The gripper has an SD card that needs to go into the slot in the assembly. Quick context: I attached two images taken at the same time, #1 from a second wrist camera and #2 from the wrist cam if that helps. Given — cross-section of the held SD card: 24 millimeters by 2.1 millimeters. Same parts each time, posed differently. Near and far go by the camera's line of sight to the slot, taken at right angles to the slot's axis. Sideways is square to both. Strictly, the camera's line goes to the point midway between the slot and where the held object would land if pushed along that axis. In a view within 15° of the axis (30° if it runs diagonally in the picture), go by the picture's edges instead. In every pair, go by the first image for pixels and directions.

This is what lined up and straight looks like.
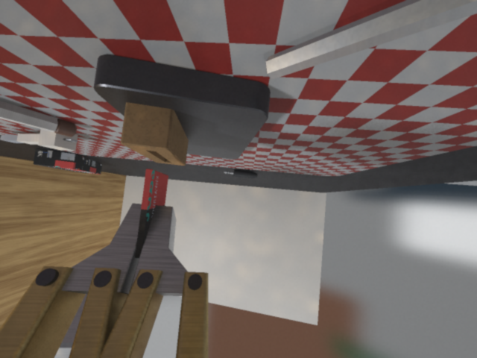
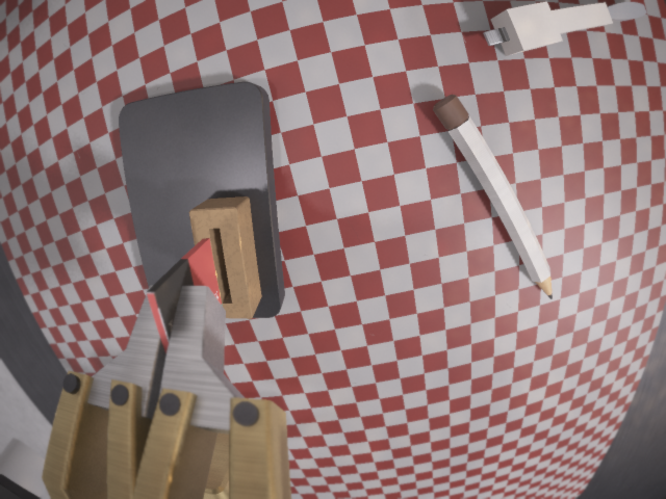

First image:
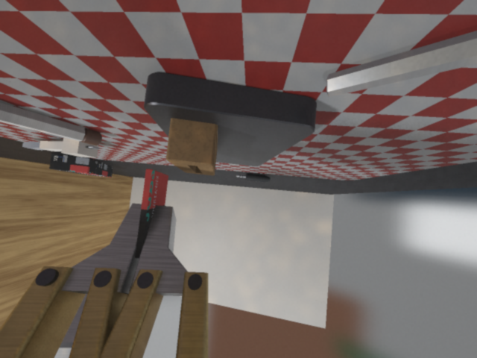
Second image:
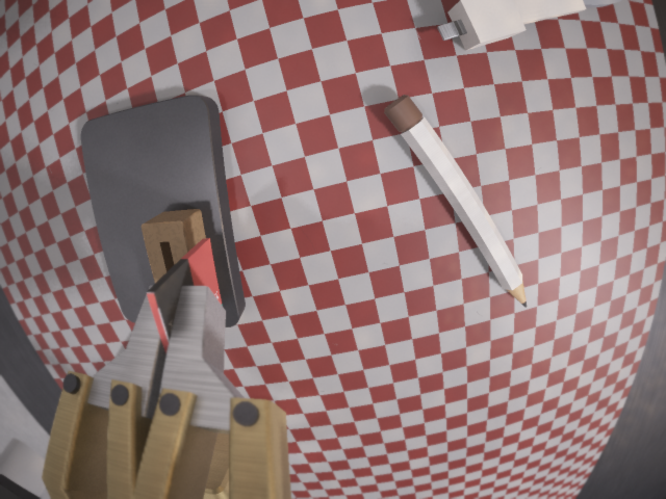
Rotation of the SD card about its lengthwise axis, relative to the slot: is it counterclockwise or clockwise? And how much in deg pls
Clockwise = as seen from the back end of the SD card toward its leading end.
Clockwise, 0.9°

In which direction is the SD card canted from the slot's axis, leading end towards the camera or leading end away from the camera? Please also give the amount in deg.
0.0°

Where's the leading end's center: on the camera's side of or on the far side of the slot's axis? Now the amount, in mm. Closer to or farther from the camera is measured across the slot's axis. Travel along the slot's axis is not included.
Far side, 5 mm

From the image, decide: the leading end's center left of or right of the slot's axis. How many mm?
Left, 15 mm

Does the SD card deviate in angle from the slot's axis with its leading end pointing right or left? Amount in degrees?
0.0°

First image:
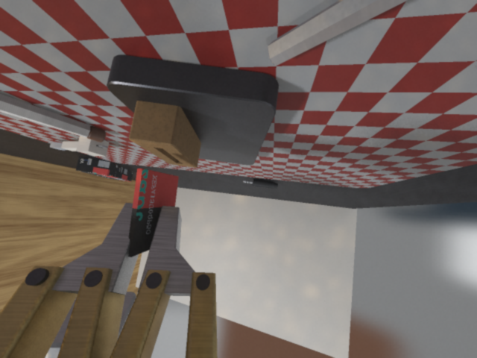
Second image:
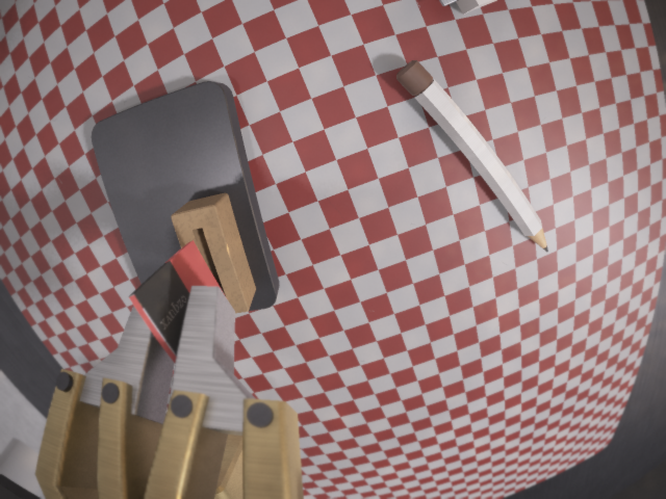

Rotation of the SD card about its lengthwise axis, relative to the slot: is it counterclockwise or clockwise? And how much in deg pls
Counterclockwise, 13.4°

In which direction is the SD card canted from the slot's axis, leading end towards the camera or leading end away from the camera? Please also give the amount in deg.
Towards, 2.0°

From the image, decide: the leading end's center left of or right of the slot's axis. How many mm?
Left, 3 mm

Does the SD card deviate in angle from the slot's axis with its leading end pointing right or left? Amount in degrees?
Left, 3.5°

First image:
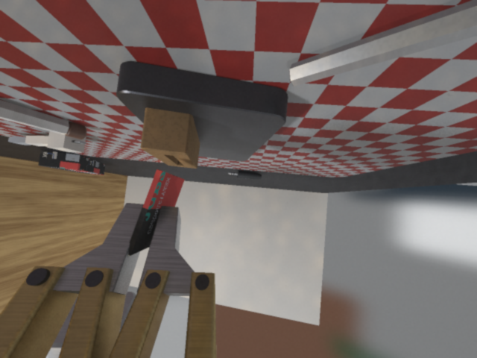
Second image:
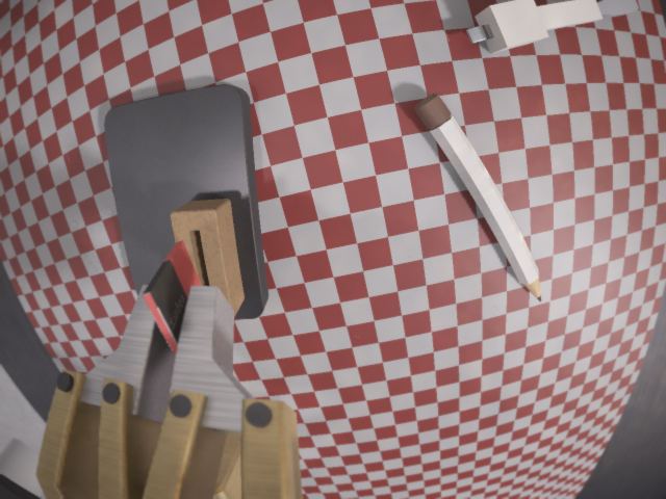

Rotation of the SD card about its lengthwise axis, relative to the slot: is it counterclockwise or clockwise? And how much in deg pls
Counterclockwise, 11.2°

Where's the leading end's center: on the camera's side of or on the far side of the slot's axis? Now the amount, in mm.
0 mm

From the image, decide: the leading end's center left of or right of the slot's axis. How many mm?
0 mm

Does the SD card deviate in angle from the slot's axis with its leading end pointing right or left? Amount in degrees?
Right, 12.6°
